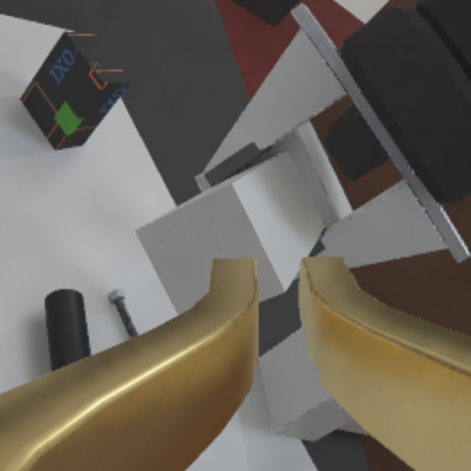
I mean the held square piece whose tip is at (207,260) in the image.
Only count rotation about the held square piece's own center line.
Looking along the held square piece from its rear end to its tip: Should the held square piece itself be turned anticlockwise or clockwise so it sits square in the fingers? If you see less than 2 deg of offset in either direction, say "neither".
clockwise
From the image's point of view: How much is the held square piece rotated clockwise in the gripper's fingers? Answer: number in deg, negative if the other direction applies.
+9
